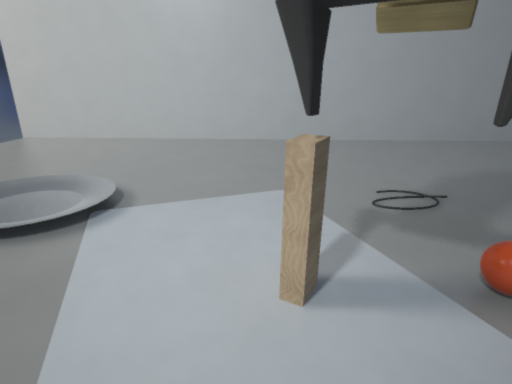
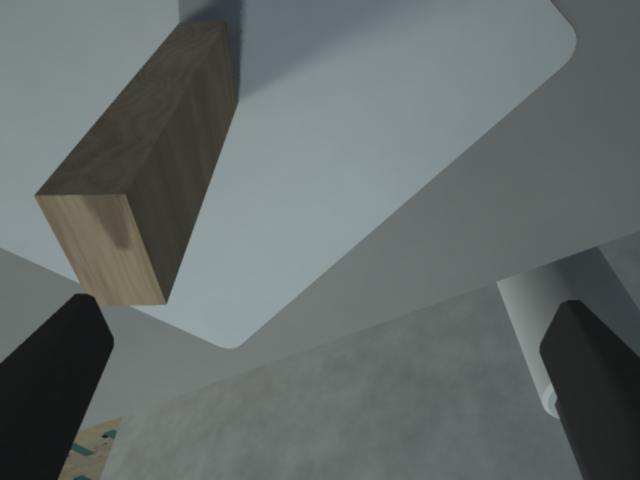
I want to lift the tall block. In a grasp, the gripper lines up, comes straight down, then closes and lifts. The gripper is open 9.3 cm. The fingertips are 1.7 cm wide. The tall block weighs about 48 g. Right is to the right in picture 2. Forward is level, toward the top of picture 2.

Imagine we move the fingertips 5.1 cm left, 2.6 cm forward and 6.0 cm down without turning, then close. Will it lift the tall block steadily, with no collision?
Yes.

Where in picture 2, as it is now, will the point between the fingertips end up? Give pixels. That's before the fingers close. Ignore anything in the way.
[141, 85]

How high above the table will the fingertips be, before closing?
7.7 cm
